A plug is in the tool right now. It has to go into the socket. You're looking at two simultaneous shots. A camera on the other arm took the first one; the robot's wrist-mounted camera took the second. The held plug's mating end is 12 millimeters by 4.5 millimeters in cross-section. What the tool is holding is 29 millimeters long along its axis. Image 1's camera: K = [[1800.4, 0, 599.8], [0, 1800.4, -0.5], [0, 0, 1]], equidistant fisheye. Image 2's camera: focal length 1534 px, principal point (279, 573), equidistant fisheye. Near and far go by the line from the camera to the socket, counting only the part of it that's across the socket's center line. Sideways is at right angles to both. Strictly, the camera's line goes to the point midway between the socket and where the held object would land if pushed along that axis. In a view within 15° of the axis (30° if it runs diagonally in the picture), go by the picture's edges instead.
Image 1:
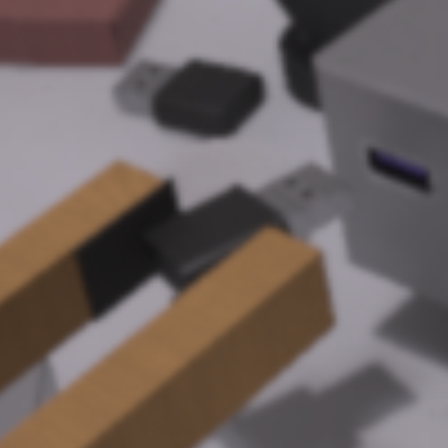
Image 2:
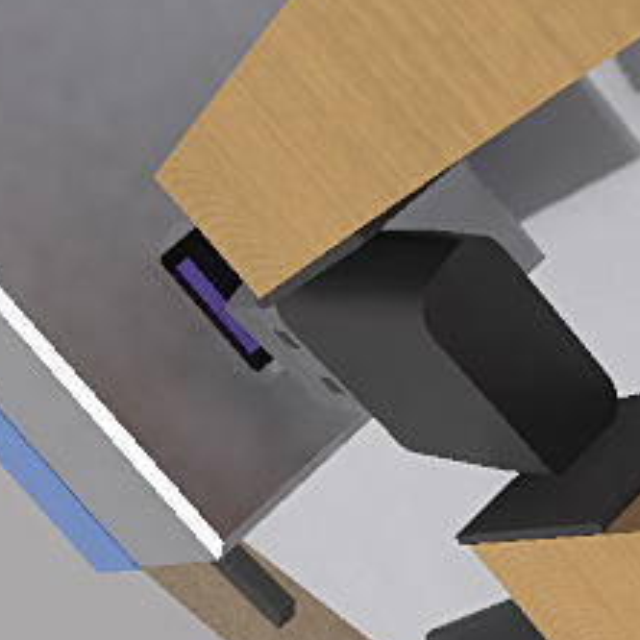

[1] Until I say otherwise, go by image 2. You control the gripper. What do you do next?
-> Tilt the plug's rear end 14° left and 11° up in the image, pivoting on its tip. Turn it 10° clockwise, as seen from its rear end. Move the plug 2.6 mm left and 4.7 mm up in the image. Then push it straight in.
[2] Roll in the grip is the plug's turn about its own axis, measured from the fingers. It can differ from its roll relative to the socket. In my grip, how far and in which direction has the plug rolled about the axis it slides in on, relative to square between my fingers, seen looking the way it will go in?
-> 10° counterclockwise
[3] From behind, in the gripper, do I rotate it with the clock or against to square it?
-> with
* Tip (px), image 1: (334, 184)
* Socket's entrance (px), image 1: (399, 170)
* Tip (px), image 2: (289, 336)
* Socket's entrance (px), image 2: (229, 297)
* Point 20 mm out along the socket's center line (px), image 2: (296, 245)
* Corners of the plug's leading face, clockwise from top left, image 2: (256, 263), (354, 365), (321, 407), (221, 307)
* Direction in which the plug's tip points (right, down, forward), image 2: [-0.49, -0.17, 0.85]
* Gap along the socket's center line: 9.0 mm
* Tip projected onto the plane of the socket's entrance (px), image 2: (259, 354)
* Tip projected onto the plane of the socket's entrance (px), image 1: (372, 153)
